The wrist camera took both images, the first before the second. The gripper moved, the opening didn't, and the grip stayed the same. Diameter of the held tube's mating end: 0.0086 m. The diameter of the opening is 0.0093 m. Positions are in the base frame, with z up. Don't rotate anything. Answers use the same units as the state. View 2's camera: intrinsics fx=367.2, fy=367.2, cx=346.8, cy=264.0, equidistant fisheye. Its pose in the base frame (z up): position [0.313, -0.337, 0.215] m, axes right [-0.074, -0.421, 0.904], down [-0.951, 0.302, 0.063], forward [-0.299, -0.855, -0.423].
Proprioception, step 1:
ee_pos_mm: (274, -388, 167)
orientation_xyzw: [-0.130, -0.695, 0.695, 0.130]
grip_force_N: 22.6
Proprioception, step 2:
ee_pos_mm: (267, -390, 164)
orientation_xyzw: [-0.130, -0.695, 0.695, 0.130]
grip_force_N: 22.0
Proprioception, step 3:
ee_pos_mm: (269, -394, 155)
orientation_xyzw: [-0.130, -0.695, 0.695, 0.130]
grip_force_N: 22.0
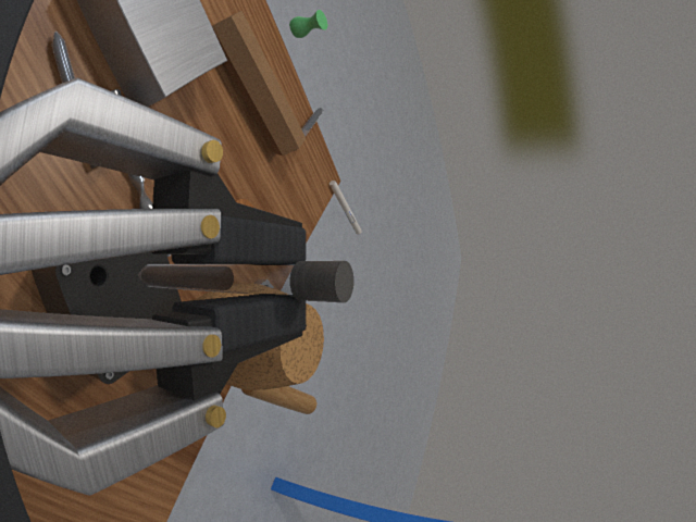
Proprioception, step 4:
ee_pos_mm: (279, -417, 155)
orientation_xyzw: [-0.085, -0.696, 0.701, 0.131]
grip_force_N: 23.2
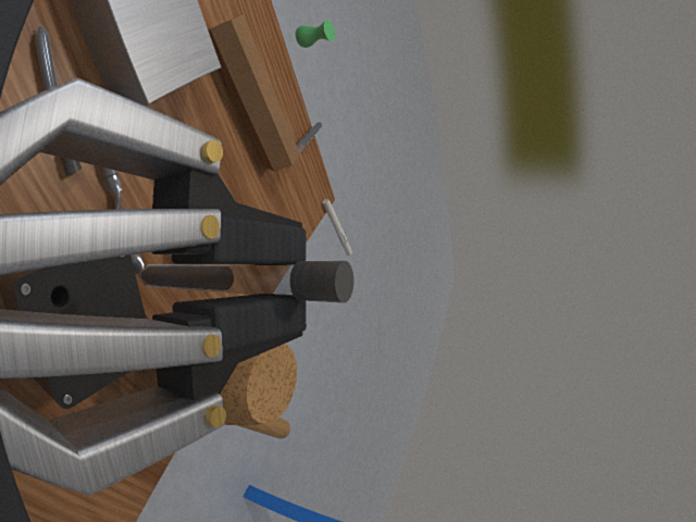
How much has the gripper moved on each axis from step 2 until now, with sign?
(12, -27, -9)
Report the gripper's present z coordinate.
155 mm
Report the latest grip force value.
23.2 N
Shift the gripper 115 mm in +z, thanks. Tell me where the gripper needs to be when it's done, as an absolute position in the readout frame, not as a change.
(279, -417, 270)
